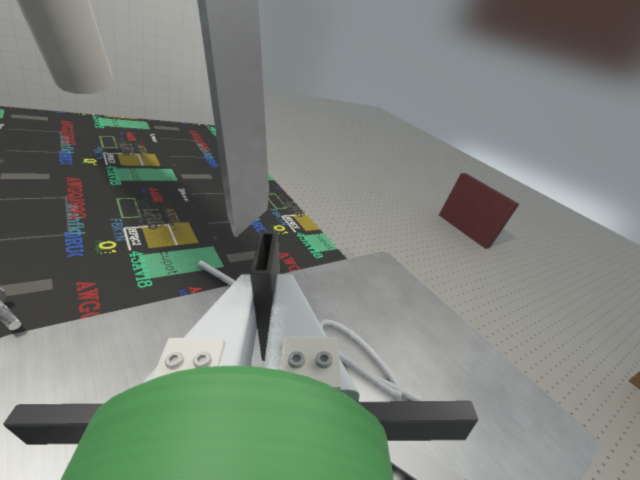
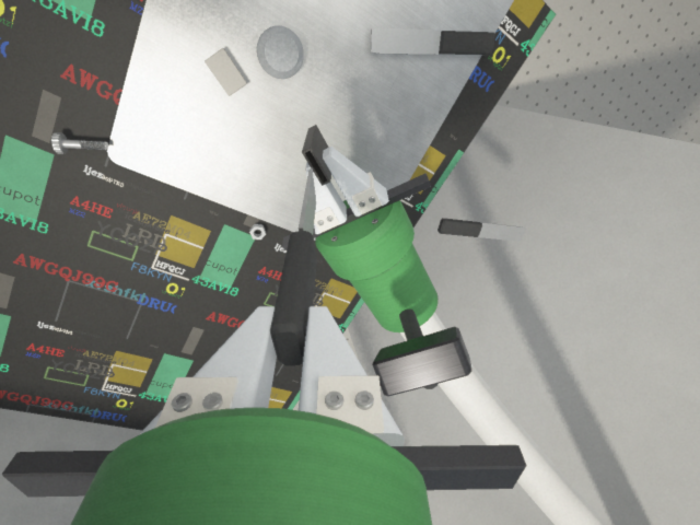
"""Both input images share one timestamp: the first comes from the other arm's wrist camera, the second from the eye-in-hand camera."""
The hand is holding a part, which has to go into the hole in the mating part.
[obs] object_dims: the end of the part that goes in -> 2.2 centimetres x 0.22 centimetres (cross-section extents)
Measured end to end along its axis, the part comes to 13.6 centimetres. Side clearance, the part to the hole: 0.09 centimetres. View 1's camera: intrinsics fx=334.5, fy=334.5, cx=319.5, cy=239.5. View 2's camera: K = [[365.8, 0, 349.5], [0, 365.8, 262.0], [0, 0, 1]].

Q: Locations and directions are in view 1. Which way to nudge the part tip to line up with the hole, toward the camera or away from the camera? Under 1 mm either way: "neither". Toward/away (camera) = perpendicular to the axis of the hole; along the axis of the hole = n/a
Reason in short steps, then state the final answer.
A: View 1: tip at (251, 221), hole at (264, 250)
View 2: tip at (313, 182), hole at (316, 167)
Let g be the gap along the axis, d the offset away from view 1's camera, and s the offset to the right in view 1
s ≈ -3.6 mm
In view 1 it looks 10.4 mm out along the axis: 0.81 g + 0.59 d + 0.01 s = 10.4
In view 2 it looks 9.8 mm out along the axis: 0.39 g - 0.59 d - 0.71 s = 9.8
Solving: g = 14.7 mm, d = -2.5 mm
Answer: away

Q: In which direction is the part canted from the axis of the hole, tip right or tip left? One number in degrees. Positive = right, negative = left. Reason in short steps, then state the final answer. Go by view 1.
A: Tip at (251, 221)
50 mm back along its center line: (236, 59)
If it were straight, that would be at (232, 59)
The difference has a component of 3.7 px right
At about 3.91 px/mm, that's 3.7 / 3.91 = 0.9 mm
Its back end leans asin(0.9 / 50) = 1° that way, so its tip points left
Answer: -1

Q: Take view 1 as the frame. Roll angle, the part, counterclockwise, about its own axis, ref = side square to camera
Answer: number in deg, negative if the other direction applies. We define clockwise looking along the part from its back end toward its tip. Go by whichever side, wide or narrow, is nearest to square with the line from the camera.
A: -34

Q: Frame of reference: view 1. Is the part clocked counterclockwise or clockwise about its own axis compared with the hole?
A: clockwise

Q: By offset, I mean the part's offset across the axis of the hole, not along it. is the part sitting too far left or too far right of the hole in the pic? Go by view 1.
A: too far left

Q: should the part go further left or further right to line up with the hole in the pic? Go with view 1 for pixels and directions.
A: further right
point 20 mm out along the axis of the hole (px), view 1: (260, 204)
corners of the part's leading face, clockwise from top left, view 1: (233, 235), (264, 208), (267, 209), (236, 236)
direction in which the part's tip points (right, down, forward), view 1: [-0.04, 0.82, 0.57]
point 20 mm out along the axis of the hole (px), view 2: (314, 180)
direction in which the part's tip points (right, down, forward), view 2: [-0.02, -0.59, 0.80]
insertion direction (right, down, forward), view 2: [0.00, -0.60, 0.80]
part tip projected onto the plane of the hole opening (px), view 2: (315, 173)
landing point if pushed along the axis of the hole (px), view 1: (255, 255)
